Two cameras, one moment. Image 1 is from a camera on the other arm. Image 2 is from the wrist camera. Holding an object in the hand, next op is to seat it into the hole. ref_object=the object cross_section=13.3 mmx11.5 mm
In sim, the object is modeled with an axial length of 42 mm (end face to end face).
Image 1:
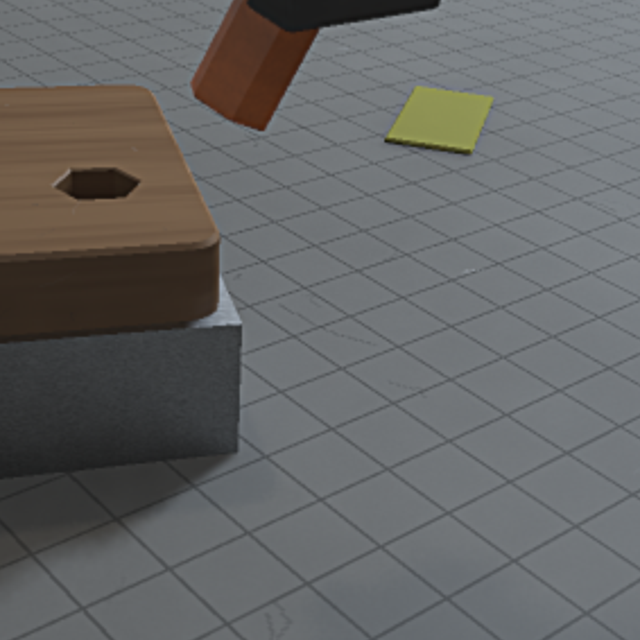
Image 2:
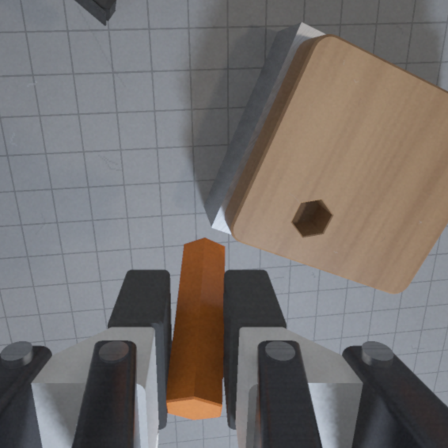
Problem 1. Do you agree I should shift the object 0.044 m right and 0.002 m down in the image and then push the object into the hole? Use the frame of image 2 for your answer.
No. Swing the object's tail end 9° right and 25° up in the image, pivoting on its leading end. Roll it 22° clockwise, as seen from its tail end. Then make that move, and guide it straight in.

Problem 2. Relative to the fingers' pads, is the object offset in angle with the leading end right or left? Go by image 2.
Right
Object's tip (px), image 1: (226, 108)
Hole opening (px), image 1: (96, 183)
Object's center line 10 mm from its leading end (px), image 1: (258, 48)
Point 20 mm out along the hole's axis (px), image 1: (93, 75)
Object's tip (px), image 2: (204, 251)
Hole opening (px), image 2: (312, 218)
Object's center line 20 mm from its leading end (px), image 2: (200, 314)
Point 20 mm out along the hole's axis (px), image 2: (336, 240)
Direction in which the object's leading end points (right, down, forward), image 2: [0.07, -0.70, 0.71]
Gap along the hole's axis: 0.029 m
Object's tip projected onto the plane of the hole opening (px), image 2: (194, 217)
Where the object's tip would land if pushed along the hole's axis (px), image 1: (222, 282)

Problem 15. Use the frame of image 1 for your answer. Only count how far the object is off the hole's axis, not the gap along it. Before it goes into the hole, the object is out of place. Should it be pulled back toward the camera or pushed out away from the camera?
Pushed out

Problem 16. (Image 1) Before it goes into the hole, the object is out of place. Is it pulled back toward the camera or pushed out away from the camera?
Pulled back

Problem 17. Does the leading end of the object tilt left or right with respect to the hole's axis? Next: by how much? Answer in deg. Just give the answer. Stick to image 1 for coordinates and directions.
27° left
